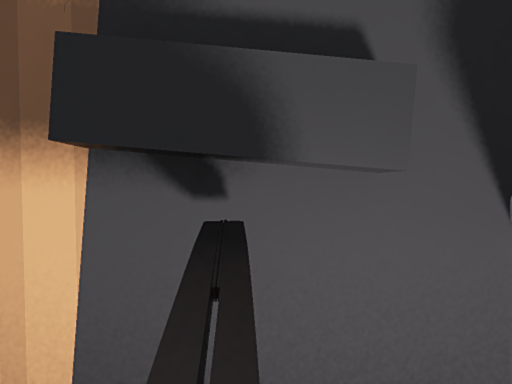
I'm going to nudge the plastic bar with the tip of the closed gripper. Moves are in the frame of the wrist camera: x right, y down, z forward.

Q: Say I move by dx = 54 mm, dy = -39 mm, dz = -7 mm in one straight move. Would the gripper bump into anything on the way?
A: Yes.

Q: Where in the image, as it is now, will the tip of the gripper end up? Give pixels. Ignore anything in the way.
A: (368, 121)

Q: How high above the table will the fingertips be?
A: 21 mm
